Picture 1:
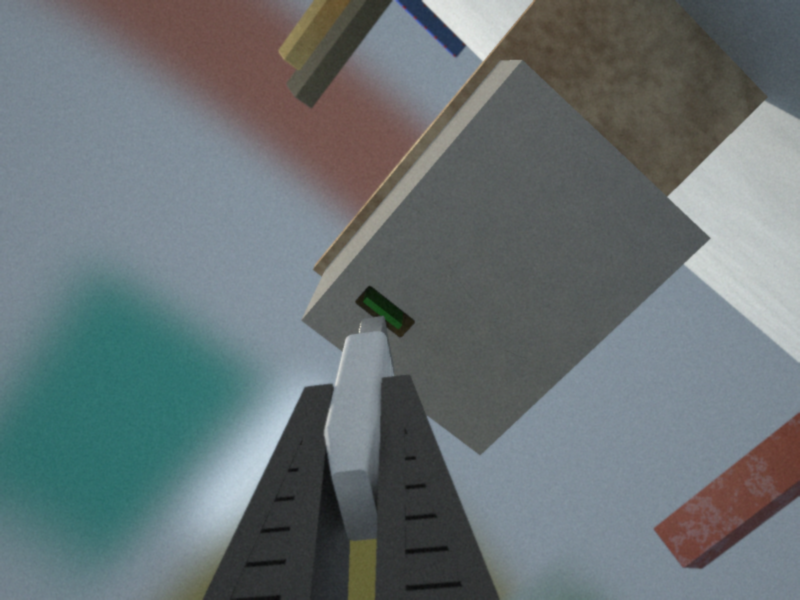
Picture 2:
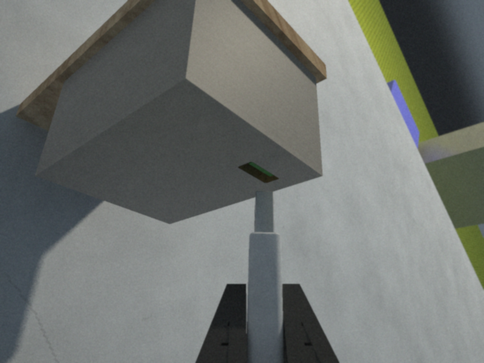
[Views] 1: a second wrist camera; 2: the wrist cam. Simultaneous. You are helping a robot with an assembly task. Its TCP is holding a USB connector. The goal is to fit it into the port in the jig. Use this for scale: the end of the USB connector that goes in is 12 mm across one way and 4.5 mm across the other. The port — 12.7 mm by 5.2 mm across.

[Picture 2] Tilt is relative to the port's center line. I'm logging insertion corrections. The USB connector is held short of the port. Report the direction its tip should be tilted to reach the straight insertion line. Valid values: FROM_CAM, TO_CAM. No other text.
TO_CAM
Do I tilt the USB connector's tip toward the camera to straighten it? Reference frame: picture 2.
Yes.
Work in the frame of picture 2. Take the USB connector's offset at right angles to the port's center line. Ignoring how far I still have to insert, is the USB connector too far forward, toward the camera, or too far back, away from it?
It's too far forward.
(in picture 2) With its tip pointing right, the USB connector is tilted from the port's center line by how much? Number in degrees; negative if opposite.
0
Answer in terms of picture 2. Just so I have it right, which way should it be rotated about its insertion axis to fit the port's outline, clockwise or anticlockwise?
Anticlockwise
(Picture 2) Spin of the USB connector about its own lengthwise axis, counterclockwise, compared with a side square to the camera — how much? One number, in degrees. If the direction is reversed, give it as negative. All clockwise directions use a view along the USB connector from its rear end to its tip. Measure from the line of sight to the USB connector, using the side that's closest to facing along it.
-3
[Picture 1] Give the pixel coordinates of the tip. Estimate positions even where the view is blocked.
(378, 344)
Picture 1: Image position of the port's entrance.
(385, 311)
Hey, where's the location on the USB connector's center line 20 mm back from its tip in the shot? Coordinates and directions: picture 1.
(370, 401)
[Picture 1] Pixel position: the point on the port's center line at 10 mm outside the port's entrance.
(382, 331)
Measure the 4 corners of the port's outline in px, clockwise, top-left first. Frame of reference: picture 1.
(369, 284), (416, 321), (400, 338), (353, 302)
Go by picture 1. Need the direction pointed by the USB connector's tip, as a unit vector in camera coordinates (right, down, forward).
[0.03, -0.41, 0.91]
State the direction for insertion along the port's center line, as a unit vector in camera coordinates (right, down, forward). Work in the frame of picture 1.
[0.03, -0.35, 0.93]
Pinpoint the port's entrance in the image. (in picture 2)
(258, 173)
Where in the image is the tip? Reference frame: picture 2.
(263, 201)
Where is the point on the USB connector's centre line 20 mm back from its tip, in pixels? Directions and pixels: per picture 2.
(263, 277)
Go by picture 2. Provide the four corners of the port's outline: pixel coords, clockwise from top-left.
(236, 167), (251, 161), (279, 178), (265, 183)
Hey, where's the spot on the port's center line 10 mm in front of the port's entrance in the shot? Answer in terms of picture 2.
(258, 206)
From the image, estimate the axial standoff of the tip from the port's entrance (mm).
9.8
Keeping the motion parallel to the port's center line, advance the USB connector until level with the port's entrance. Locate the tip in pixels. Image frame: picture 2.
(263, 168)
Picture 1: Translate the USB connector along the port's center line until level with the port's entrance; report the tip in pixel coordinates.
(381, 324)
